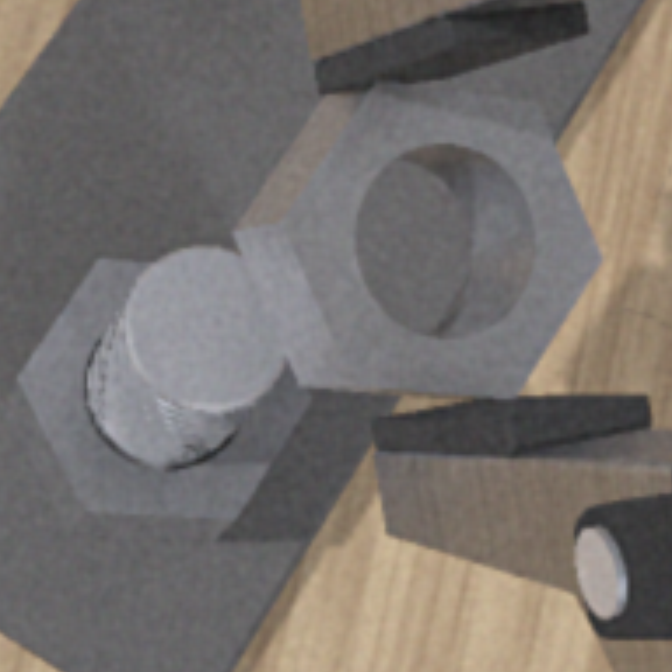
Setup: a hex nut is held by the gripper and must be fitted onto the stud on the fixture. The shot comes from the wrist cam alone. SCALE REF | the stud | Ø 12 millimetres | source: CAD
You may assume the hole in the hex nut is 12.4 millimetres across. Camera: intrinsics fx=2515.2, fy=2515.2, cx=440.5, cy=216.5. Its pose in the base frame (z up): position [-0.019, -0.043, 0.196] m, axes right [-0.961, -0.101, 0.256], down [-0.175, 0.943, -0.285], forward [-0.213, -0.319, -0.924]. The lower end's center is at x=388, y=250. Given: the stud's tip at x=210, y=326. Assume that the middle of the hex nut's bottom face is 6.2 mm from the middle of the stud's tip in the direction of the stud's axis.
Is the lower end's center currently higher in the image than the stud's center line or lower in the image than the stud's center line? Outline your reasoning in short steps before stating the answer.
Lower end at x=388, y=250, stud at x=210, y=326
Gap along the axis ≈ 6.2 mm
Pushed straight on, it lands at x=366, y=274
Its miss has a component of 62.3 px up in the image
Scale that way ≈ 14.09 px/mm
Offset = 62.3 / 14.09 = 4.4 mm
=> higher

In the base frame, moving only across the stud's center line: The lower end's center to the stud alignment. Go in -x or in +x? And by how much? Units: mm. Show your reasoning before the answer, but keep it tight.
Move right ≈ -10.9 mm, along [-0.99, -0.10, 0.00]
Move down in the image ≈ 4.4 mm, along [-0.10, 0.99, 0.00]
x: -10.9 × -0.99 + 4.4 × -0.1 = 10.4 mm
=> +x, 10.4 mm

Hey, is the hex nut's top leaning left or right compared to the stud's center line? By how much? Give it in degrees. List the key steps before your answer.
Lower end at x=388, y=250
10 mm back along its center line: x=445, y=241
If it were straight, that would be at x=425, y=207
The difference has a component of 21.1 px right
At about 15.31 px/mm, that's 21.1 / 15.31 = 1.4 mm
Its top leans asin(1.4 / 10) = 8° that way, so its lower end points left
=> right, 8°

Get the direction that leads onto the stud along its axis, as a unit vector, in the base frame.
[0.00, 0.00, -1.00]

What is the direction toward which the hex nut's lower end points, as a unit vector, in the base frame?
[0.16, -0.19, -0.97]

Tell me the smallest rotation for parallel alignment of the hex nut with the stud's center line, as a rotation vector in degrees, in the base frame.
[11, 9, 0]

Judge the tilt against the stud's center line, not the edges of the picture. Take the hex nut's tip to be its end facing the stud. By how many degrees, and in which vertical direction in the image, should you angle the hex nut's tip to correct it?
12° down

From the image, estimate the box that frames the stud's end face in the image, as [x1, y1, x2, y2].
[125, 245, 292, 409]

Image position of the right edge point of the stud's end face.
x=293, y=331

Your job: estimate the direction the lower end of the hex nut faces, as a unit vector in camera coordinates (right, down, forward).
[-0.38, 0.07, 0.92]

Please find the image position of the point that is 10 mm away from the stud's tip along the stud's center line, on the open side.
x=236, y=288
